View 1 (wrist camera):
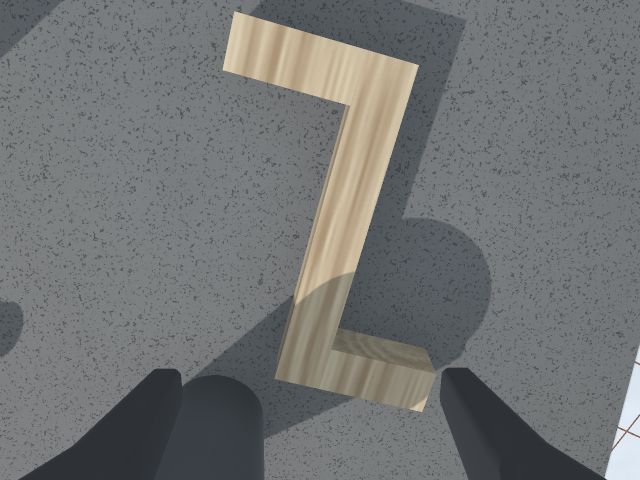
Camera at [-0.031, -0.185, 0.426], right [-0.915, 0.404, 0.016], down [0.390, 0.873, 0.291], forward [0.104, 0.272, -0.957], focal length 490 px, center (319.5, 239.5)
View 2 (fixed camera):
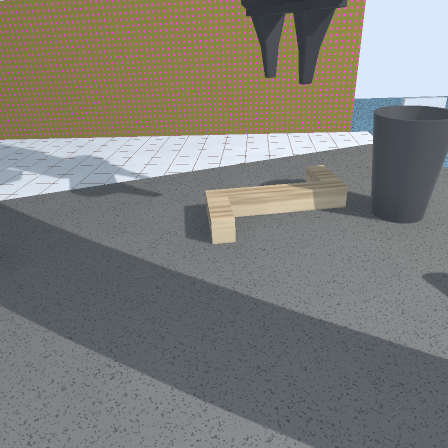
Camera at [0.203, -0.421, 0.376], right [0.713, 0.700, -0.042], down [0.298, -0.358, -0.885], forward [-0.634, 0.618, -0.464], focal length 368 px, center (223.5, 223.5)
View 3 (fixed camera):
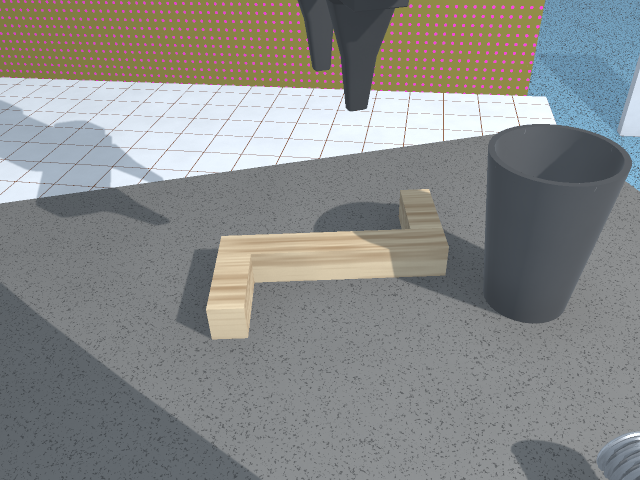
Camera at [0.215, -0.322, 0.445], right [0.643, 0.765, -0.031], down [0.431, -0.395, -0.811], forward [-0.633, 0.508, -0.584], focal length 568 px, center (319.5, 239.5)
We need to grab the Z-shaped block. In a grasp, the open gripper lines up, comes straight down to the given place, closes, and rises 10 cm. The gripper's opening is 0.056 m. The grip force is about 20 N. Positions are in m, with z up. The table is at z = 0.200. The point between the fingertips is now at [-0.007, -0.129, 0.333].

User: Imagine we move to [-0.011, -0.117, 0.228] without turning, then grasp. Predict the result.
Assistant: The fingers miss it, and close on air.

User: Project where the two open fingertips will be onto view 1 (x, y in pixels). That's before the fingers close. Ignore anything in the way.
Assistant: [267, 262] and [398, 262]

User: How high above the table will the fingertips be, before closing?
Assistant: 0.028 m

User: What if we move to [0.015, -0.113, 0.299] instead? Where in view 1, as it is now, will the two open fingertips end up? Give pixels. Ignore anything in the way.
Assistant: [171, 386] and [360, 385]

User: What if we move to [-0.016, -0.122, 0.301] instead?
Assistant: [250, 326] and [449, 325]

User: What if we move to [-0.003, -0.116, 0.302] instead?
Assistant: [220, 362] and [416, 361]
